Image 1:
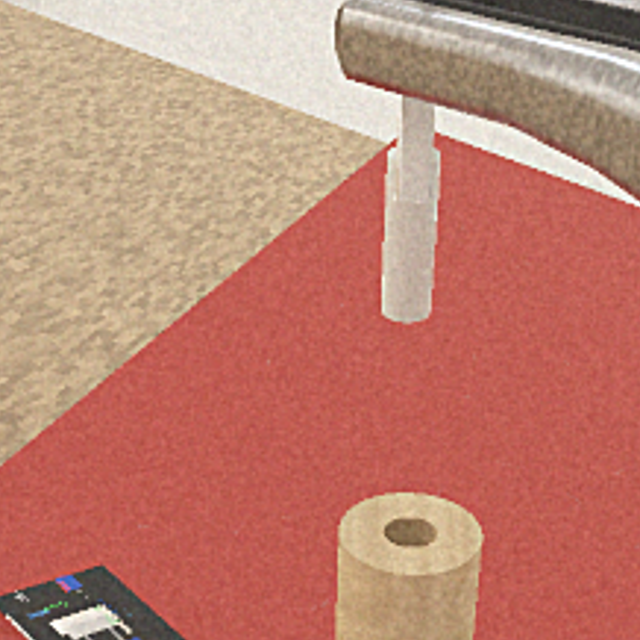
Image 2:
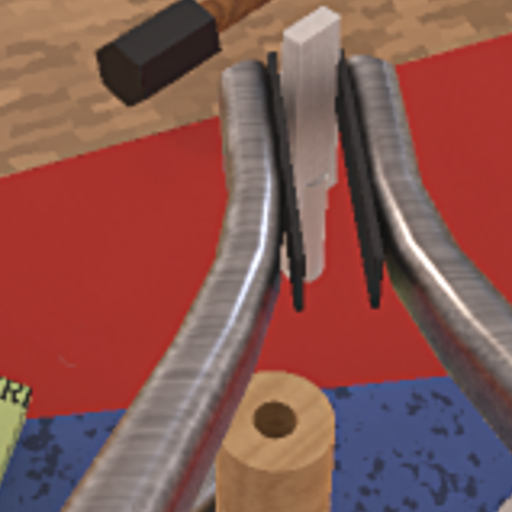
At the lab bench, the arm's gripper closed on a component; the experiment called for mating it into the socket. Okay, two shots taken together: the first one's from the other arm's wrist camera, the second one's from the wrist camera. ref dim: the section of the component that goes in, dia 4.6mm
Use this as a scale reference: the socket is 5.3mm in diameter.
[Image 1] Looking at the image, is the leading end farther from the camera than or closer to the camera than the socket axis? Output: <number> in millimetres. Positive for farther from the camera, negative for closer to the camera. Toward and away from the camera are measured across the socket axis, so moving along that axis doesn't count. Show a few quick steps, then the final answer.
Image 1: leading end at (405, 311), socket at (410, 532)
Image 2: leading end at (302, 267), socket at (274, 419)
Let g be the gap along the axis, d the offset away from image 1's camera, and s the offset to the right in image 1
s ≈ -1.6 mm
In image 1 it looks 20.3 mm out along the axis: 0.82 g + 0.57 d = 20.3
In image 2 it looks 2.6 mm across the axis (right is positive): 0.71 d + 0.71 s = 2.6
Solving: g = 21.1 mm, d = 5.3 mm
So: +5.3
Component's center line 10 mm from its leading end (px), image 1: (411, 208)
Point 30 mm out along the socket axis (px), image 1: (428, 244)
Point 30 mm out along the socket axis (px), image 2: (279, 243)
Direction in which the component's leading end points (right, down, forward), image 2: [0.04, 0.80, 0.60]
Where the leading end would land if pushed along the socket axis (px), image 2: (297, 386)
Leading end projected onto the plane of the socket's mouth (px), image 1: (395, 501)

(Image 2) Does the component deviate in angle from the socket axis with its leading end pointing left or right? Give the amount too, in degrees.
0°

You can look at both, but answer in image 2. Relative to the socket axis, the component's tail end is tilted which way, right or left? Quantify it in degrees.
0°
